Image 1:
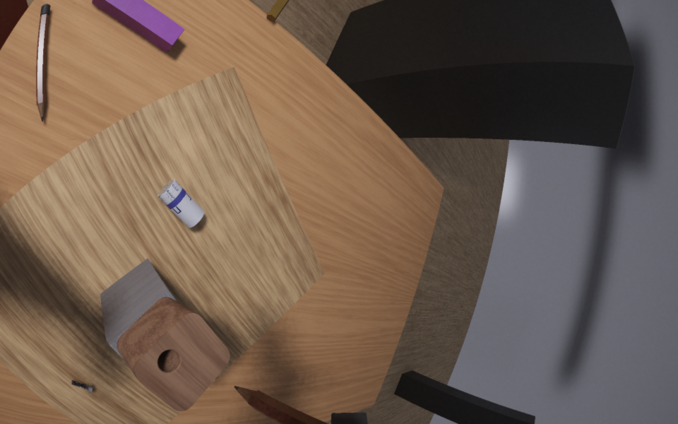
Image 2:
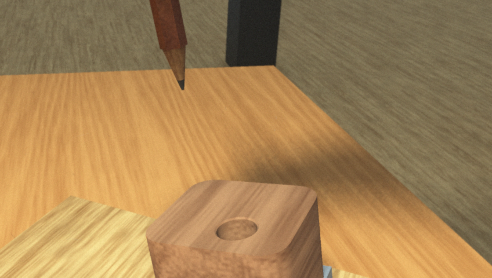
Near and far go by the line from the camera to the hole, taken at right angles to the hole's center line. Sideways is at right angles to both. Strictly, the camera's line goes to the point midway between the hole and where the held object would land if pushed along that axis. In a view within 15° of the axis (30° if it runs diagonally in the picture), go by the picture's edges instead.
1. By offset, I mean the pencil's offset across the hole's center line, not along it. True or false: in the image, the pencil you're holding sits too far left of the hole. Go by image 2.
True
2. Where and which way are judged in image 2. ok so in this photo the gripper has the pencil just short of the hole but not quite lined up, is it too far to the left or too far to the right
too far to the left
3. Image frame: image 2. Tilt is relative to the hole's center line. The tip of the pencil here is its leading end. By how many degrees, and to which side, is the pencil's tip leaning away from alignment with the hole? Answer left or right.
2 degrees, right
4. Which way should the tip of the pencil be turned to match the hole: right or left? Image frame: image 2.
Left
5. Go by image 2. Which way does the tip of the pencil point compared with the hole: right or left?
Right
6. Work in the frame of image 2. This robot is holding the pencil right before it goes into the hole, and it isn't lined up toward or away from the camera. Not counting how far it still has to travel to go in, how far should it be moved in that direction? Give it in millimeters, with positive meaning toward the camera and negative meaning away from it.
+6 mm
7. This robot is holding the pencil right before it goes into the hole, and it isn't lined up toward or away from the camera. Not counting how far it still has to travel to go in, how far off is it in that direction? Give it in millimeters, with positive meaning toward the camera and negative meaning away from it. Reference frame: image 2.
-6 mm
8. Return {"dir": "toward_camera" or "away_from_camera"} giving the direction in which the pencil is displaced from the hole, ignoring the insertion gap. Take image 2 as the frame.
{"dir": "away_from_camera"}
